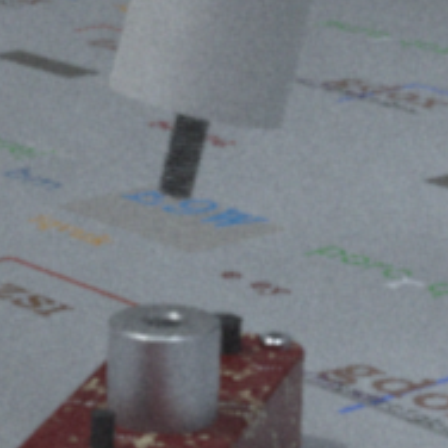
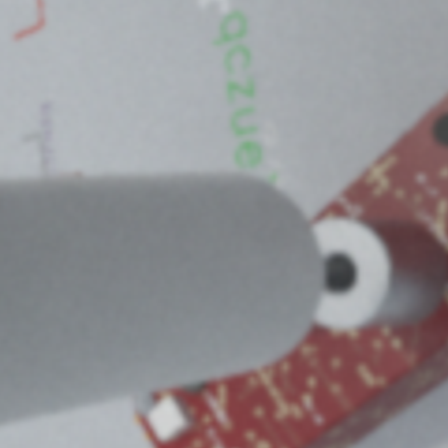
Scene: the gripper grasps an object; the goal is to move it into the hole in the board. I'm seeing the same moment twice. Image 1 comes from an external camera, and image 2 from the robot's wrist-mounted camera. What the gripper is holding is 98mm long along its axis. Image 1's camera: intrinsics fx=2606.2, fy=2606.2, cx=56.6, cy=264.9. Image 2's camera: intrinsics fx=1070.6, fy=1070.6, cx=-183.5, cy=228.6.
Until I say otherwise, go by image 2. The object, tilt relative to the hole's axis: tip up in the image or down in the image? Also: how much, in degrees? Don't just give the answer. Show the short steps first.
Tip at (267, 265)
50 mm back along its center line: (81, 288)
If it were straight, that would be at (7, 268)
The difference has a component of 21.2 px down in the image
At about 8.23 px/mm, that's 21.2 / 8.23 = 2.6 mm
Its tail end leans asin(2.6 / 50) = 3° that way, so its tip points up in the image
Answer: Up, 3 degrees
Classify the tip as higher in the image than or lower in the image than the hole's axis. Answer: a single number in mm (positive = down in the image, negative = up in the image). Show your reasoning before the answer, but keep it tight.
Tip at (267, 265), hole at (336, 273)
Gap along the axis ≈ 20.0 mm
Pushed straight in, it lands at (349, 264)
Its miss has a component of 8.6 px up in the image
Scale that way ≈ 6.27 px/mm
Offset = 8.6 / 6.27 = 1.4 mm
Answer: -1.4
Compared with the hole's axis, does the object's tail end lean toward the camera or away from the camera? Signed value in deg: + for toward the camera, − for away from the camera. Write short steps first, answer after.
If it were straight, the object would be seen about 37° from end-on
It's seen about 24° from end-on
Its tail end leans 37 - 24 = 13° toward the camera, so its tip points away from the camera
Answer: 13
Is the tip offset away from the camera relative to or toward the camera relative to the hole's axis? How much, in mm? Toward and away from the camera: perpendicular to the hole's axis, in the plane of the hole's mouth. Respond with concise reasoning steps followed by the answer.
Image 2: tip at (267, 265), hole at (336, 273)
Image 1: tip at (173, 195), hole at (164, 320)
Let g be the gap along the axis, d the offset away from image 2's camera, and s the offset downward in image 2
s ≈ -1.4 mm
In image 2 it looks 9.3 mm out along the axis: 0.56 g + 0.83 d + 0.01 s = 9.3
In image 1 it looks 19.7 mm out along the axis: 0.95 g - 0.19 d - 0.26 s = 19.7
Solving: g = 19.9 mm, d = -2.2 mm
Answer: Toward, 2.2 mm
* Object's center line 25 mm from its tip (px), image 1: (211, 42)
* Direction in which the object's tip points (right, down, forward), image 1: [-0.23, 0.95, 0.21]
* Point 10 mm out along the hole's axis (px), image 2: (297, 273)
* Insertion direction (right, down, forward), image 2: [0.86, 0.01, 0.50]
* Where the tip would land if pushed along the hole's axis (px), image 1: (170, 315)
